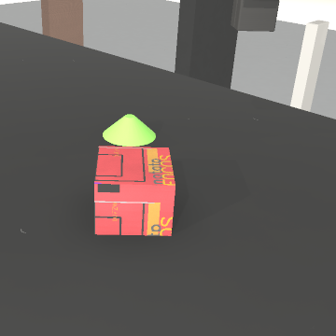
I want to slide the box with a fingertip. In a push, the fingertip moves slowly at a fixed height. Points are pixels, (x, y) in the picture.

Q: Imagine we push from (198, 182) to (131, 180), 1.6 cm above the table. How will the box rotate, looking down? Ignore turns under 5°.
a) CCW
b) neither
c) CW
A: a

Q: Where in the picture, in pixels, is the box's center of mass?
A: (133, 188)

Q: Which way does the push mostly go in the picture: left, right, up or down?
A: left
